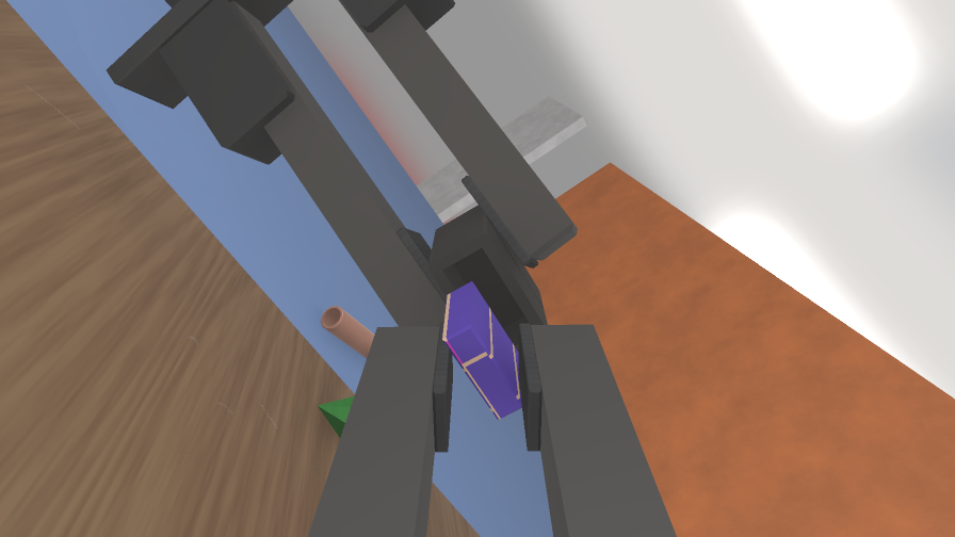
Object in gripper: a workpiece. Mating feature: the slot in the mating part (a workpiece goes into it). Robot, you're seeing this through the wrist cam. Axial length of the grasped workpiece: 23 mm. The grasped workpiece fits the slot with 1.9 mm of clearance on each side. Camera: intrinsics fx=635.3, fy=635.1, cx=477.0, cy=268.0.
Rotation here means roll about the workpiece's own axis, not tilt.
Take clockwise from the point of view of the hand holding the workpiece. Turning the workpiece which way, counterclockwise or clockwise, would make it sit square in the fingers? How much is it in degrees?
Clockwise, 30 deg
